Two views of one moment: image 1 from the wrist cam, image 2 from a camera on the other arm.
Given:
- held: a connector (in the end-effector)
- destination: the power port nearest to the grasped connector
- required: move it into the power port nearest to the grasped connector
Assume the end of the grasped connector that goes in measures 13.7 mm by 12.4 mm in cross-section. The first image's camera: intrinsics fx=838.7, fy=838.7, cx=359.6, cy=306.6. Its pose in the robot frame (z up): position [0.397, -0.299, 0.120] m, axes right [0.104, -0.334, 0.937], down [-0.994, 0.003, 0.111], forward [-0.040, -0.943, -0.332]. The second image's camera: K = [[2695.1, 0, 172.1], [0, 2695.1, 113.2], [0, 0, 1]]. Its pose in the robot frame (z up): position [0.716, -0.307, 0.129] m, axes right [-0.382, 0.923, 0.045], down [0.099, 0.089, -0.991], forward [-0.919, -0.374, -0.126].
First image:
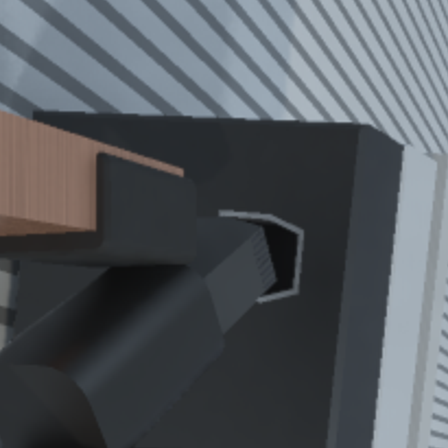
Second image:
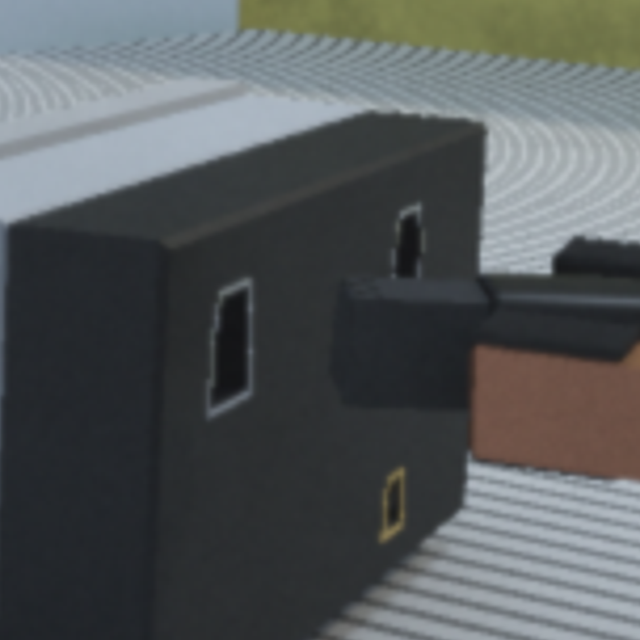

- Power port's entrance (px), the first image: [257, 257]
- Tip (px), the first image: [230, 254]
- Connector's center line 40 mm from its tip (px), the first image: [59, 405]
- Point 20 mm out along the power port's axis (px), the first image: [196, 250]
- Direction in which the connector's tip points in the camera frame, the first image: [0.36, -0.48, 0.80]
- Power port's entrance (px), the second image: [231, 346]
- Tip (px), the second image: [340, 337]
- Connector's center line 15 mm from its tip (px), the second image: [457, 342]
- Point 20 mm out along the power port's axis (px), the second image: [379, 365]
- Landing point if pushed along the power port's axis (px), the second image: [232, 324]
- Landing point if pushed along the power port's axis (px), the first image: [272, 259]

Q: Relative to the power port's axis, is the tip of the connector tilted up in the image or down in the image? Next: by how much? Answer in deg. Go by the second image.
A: Down, 5°

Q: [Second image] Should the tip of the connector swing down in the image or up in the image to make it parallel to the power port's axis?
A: Up

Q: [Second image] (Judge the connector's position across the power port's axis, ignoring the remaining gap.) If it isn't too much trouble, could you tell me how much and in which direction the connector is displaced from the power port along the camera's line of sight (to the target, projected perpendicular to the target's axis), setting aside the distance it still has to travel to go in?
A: 1 mm toward the camera

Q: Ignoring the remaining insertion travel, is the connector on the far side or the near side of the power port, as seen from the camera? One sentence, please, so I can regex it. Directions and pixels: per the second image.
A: It is on the near side.

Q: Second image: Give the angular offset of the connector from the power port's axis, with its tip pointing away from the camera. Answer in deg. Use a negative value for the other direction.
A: -28

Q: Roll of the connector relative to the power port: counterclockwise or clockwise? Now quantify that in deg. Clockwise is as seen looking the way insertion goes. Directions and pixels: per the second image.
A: Counterclockwise, 7°

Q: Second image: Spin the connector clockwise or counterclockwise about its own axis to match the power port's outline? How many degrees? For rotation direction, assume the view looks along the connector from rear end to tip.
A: Clockwise, 7°

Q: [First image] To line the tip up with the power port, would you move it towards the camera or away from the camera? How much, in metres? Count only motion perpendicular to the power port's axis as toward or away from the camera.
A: Away, 0.003 m
